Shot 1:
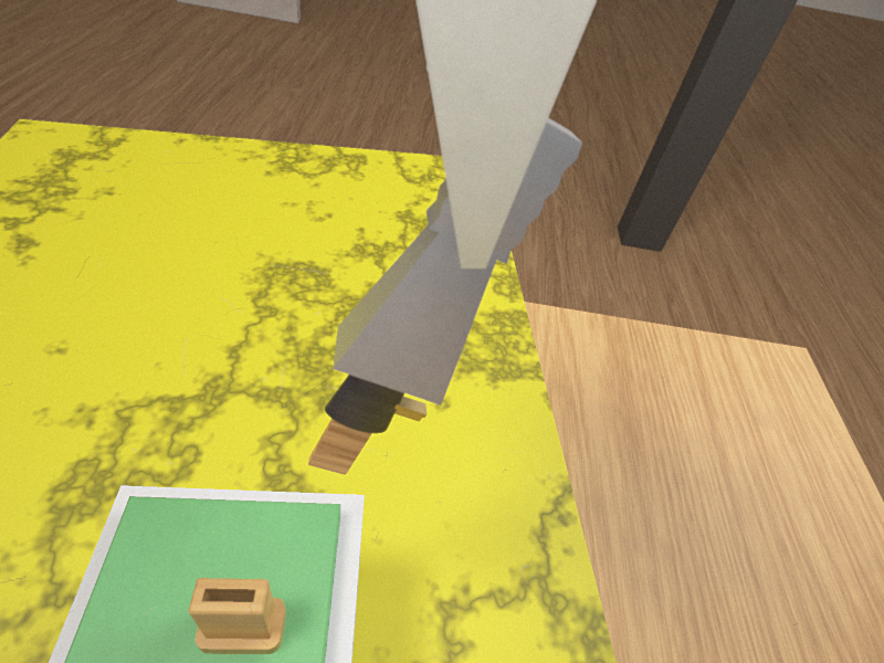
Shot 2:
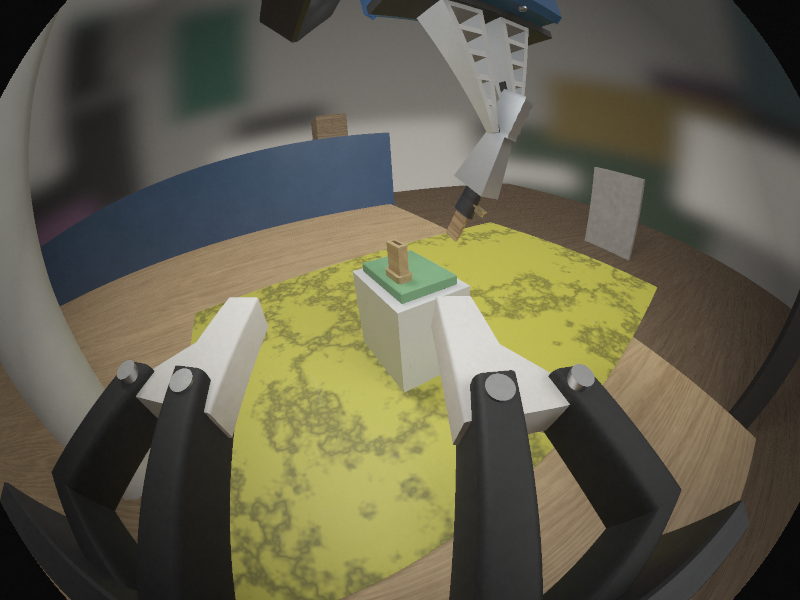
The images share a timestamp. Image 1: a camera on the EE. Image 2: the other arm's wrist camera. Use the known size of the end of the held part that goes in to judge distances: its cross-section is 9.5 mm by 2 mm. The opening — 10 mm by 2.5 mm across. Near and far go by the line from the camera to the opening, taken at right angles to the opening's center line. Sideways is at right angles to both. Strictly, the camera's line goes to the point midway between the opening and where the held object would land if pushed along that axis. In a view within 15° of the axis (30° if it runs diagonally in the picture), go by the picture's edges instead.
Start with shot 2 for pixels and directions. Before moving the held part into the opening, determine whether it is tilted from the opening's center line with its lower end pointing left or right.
Left
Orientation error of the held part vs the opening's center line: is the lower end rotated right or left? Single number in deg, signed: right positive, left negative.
-21.7
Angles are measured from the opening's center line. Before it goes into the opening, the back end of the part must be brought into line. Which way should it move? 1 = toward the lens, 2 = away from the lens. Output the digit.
2
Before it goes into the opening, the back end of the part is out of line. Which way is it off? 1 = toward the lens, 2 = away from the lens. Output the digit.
1
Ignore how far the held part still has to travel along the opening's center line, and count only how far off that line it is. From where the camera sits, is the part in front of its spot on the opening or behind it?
behind
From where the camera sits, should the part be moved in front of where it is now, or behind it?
in front
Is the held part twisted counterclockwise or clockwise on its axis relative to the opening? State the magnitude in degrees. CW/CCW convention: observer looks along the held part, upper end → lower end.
0.0 degrees
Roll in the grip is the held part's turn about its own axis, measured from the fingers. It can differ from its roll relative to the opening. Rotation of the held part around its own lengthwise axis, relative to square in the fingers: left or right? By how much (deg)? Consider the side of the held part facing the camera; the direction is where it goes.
4.2 degrees left
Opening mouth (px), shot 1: (229, 595)
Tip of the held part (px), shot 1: (327, 467)
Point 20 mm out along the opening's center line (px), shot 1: (212, 557)
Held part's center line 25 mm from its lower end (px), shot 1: (370, 395)
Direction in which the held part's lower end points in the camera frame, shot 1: [-0.48, 0.74, 0.48]
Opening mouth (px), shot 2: (396, 242)
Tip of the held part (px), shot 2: (451, 237)
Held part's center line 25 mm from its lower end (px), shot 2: (468, 201)
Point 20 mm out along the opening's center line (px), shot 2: (394, 210)
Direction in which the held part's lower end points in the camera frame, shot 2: [-0.30, 0.69, 0.66]
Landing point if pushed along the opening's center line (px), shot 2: (451, 240)
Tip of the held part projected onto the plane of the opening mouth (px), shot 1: (327, 471)
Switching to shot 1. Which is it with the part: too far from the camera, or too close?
Too far from the camera, 21.6 mm.
